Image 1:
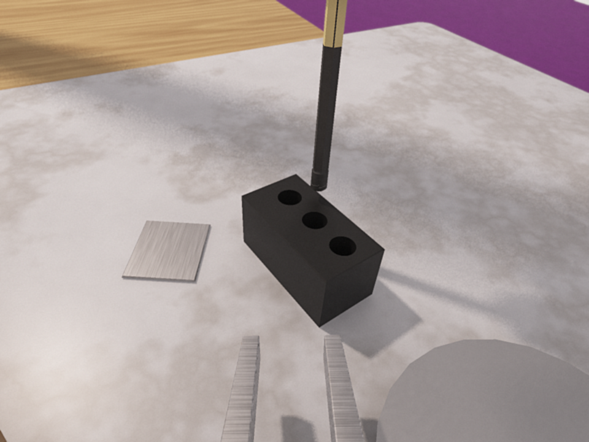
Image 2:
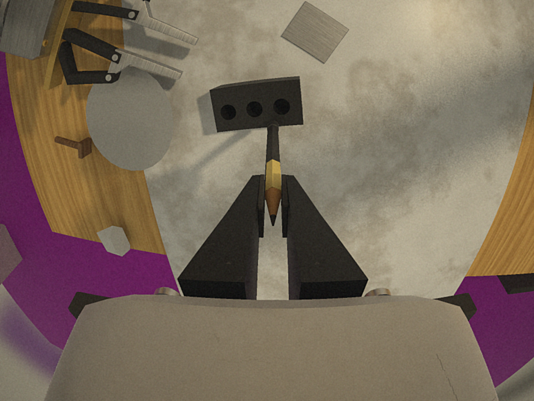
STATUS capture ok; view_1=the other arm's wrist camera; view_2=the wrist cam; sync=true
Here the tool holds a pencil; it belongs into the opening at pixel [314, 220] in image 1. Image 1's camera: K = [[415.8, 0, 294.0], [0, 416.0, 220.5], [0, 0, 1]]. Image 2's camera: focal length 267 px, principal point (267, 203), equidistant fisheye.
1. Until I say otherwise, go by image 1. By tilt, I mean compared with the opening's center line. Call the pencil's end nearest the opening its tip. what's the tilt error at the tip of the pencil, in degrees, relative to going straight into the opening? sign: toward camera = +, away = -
+6°
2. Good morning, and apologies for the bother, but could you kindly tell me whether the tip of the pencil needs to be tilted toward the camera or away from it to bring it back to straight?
Away
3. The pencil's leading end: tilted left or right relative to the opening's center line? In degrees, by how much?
right, 1°
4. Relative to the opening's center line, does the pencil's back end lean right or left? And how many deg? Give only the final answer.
left, 1°
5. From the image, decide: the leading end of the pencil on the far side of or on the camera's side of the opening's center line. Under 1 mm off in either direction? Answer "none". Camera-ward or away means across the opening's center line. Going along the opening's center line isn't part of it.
far side
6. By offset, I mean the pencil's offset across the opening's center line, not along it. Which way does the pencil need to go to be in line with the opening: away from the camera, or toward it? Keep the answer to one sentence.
It needs to go toward the camera.
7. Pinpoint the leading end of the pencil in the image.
(318, 188)
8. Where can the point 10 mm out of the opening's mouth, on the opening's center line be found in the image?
(316, 202)
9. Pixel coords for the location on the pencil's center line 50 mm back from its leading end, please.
(329, 74)
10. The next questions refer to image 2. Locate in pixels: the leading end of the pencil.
(272, 125)
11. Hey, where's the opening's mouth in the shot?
(254, 109)
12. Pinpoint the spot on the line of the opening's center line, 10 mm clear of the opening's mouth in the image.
(251, 112)
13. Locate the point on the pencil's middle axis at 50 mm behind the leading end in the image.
(273, 156)
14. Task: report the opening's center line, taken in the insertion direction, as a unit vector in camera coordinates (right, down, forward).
[0.11, -0.52, 0.85]
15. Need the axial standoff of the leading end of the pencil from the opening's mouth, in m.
0.0048 m
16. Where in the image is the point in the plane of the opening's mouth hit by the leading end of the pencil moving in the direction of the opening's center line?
(273, 123)
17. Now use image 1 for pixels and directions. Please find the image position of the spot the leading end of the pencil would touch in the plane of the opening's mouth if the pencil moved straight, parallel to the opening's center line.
(317, 196)
